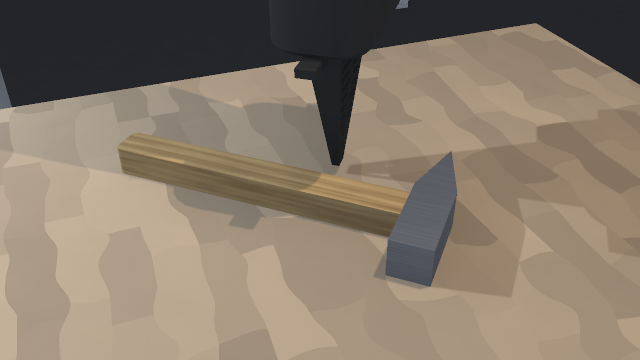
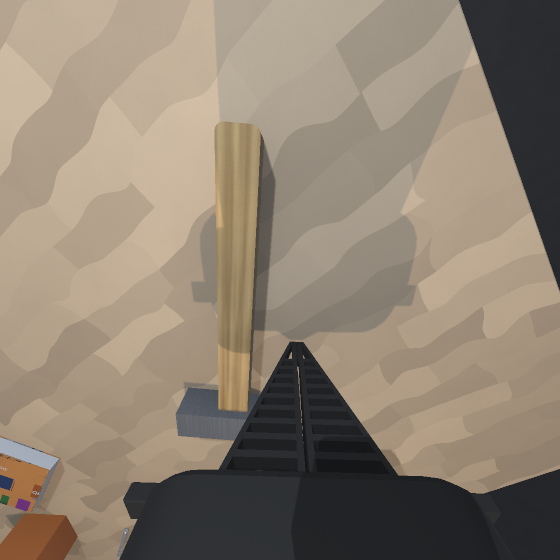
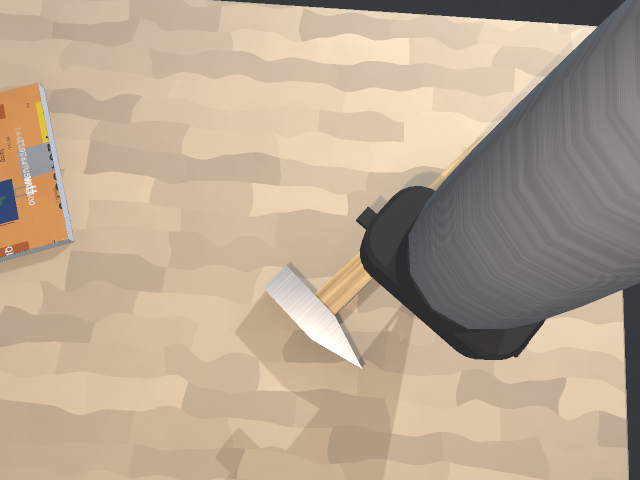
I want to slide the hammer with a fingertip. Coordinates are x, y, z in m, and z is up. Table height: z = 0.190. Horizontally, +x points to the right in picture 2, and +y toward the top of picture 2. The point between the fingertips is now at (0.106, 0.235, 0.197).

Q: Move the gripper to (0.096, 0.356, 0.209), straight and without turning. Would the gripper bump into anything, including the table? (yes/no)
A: no
